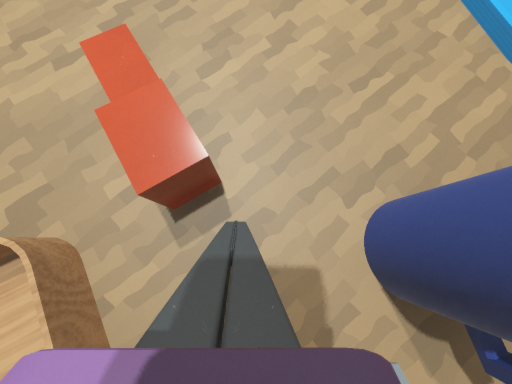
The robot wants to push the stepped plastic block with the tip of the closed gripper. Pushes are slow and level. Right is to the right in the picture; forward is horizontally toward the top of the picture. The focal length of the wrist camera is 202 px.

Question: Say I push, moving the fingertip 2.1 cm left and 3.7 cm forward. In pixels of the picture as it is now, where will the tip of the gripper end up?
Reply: (206, 172)

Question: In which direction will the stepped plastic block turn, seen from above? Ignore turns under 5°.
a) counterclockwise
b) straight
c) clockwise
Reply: b

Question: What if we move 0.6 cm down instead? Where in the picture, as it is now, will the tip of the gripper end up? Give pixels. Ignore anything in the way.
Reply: (236, 228)

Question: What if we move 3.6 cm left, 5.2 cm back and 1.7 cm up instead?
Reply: (158, 331)
